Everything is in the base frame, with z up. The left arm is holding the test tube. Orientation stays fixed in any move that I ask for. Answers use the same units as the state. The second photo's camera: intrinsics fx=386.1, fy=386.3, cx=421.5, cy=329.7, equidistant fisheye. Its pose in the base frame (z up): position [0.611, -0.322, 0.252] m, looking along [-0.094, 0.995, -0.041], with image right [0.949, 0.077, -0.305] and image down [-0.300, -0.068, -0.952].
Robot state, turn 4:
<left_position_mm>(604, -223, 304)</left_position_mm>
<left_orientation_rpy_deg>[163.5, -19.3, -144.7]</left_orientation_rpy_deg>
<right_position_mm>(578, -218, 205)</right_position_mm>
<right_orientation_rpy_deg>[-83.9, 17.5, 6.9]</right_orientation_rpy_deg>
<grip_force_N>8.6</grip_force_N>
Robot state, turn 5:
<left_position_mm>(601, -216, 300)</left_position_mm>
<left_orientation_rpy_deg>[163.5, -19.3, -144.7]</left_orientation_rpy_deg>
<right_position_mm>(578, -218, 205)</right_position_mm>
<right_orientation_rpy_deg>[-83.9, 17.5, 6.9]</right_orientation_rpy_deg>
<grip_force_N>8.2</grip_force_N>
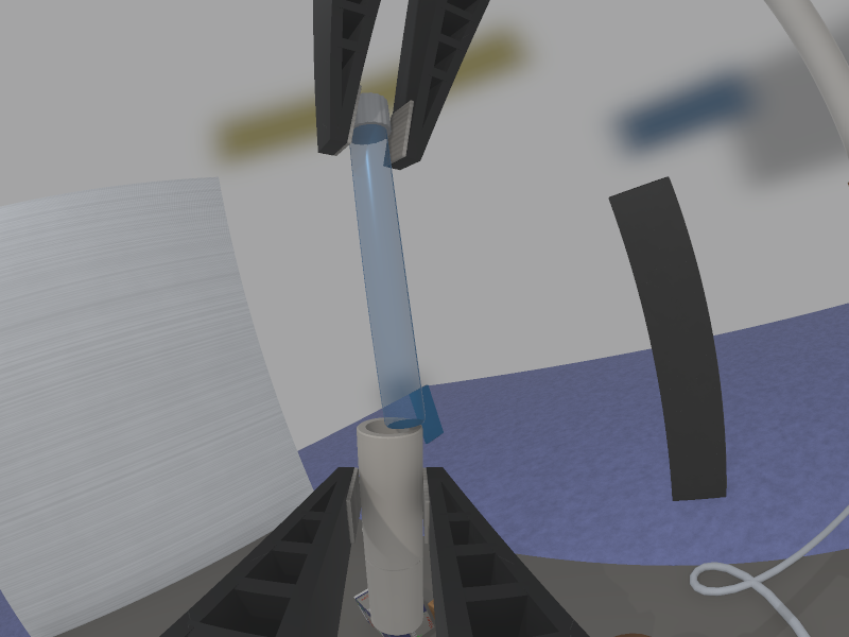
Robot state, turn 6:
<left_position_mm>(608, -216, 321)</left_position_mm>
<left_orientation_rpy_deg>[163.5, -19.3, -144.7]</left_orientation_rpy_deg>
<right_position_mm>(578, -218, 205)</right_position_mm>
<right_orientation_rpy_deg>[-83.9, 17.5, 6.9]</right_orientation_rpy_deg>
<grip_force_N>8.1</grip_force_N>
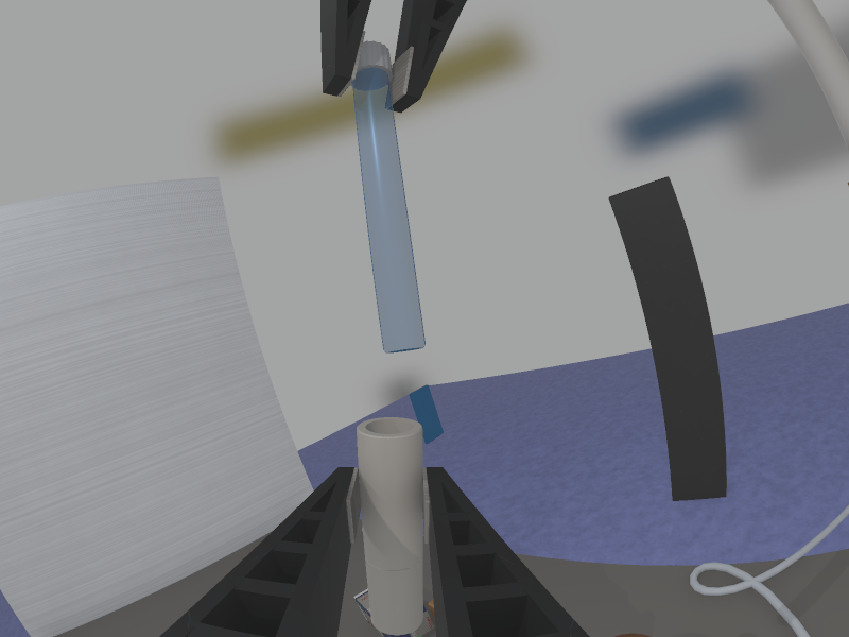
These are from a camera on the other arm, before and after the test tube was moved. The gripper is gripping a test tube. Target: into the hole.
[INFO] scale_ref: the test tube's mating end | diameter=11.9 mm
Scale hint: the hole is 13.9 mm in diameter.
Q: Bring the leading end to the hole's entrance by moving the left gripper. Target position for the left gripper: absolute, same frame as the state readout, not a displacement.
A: (597, -216, 301)
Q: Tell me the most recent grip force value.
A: 8.1 N
